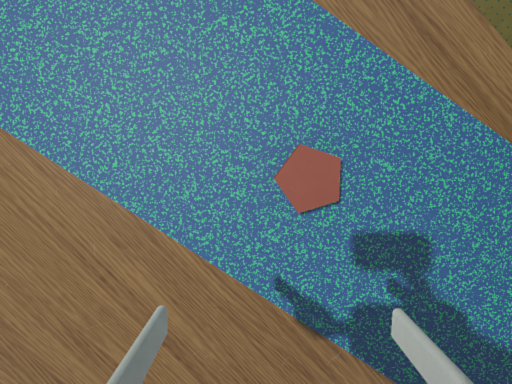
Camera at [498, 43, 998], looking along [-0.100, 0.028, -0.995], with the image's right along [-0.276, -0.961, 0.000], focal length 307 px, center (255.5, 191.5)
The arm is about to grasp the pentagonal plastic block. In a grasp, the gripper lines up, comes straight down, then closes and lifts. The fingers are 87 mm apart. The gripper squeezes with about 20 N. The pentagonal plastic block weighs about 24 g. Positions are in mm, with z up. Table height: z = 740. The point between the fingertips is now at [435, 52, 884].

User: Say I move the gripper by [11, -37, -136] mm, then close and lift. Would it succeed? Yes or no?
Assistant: No

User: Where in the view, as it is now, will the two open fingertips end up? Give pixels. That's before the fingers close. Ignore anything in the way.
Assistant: [253, 210] and [359, 211]

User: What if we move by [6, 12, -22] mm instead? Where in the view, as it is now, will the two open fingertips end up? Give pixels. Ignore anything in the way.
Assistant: [153, 290] and [342, 292]

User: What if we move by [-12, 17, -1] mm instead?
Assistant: [138, 356] and [355, 358]

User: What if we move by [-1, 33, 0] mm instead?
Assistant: [88, 344] and [309, 347]

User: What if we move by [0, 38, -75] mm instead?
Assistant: [145, 274] and [281, 275]
